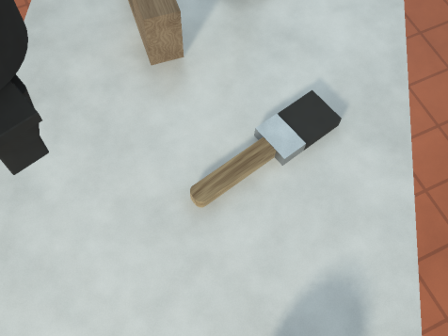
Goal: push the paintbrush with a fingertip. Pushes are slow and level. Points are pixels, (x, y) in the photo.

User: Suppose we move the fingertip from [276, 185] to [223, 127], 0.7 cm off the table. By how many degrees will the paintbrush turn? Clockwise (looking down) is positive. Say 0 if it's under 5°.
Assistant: 43
